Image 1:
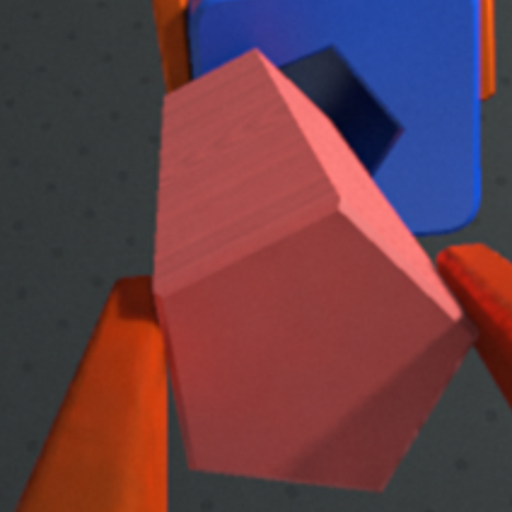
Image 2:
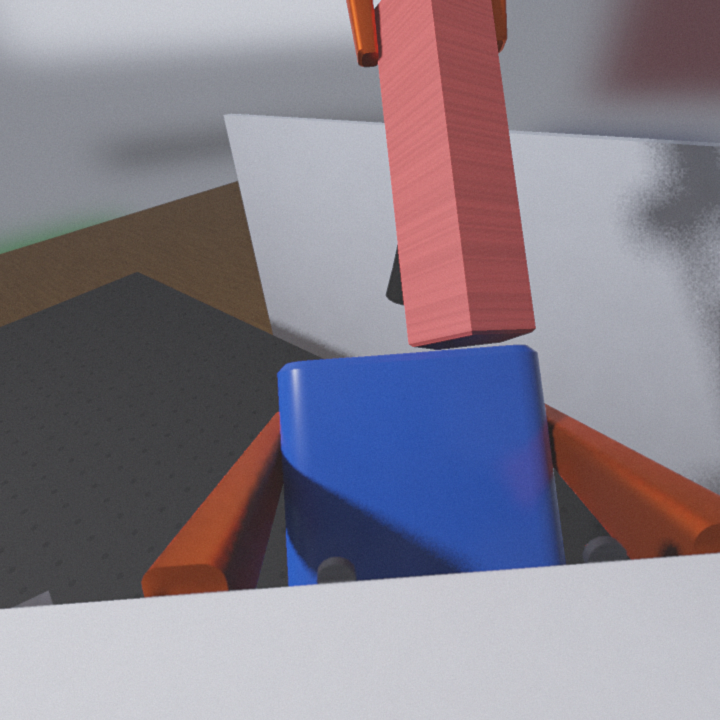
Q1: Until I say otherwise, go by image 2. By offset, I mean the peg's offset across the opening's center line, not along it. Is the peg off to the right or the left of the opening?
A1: It's off to the right.
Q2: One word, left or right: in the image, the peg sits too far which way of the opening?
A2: right
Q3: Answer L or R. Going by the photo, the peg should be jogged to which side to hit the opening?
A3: L
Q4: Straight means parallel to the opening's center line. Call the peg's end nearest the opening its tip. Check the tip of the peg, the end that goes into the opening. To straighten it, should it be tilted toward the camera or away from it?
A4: Toward the camera
